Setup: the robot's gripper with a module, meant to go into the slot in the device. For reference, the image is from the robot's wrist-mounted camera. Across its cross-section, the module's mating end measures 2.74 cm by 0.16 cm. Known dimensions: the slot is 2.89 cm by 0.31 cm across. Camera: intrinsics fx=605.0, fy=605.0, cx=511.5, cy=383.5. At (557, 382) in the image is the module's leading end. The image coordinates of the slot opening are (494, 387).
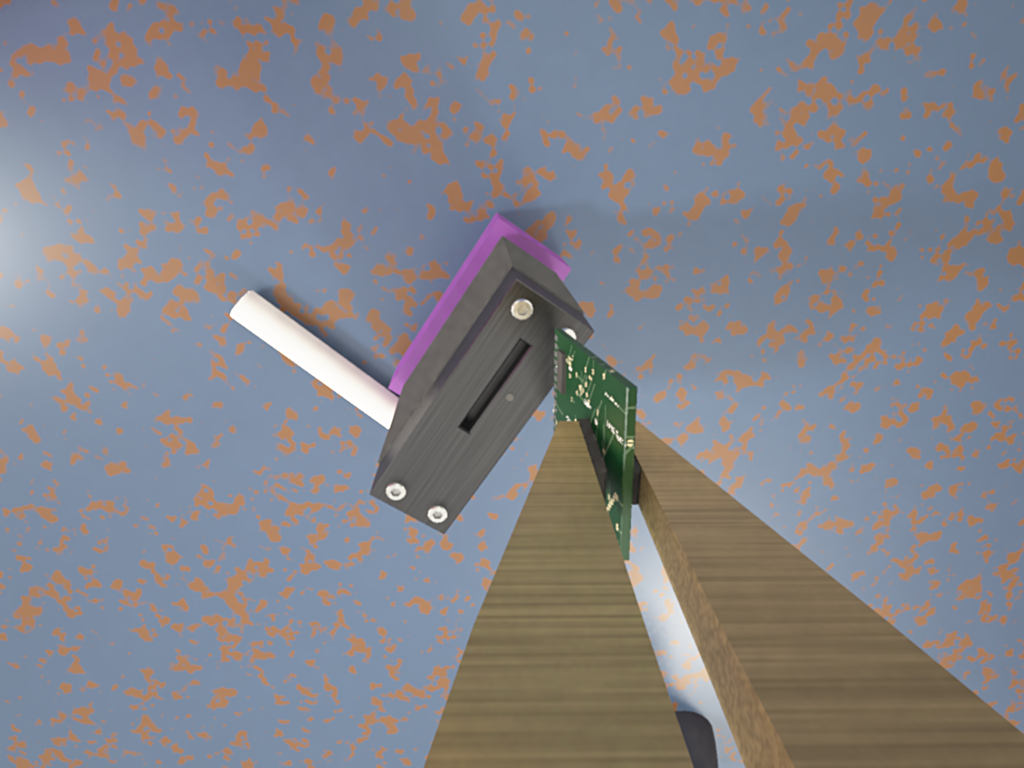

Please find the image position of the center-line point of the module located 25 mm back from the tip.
(577, 409)
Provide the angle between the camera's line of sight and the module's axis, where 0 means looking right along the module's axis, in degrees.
16
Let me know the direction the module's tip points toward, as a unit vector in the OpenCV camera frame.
[-0.09, -0.22, 0.97]
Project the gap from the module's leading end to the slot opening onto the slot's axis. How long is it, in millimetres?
7.9 mm
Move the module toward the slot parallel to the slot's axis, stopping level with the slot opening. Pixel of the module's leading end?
(553, 372)
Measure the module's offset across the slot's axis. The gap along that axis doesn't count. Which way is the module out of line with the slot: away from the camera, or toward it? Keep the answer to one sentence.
It is out of line toward the camera.
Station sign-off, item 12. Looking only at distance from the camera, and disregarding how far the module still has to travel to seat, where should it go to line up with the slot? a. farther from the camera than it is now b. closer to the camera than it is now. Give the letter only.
a
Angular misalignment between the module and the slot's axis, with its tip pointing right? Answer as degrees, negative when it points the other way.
-4
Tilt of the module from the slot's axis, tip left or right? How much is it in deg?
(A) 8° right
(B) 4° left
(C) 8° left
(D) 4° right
B
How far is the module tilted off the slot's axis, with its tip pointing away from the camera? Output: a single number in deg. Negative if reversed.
+7
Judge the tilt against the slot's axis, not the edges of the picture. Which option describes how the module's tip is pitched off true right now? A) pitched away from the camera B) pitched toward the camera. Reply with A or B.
A
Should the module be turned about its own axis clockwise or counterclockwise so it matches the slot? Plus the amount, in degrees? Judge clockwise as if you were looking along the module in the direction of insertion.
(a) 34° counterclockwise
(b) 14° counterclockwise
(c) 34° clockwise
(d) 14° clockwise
c
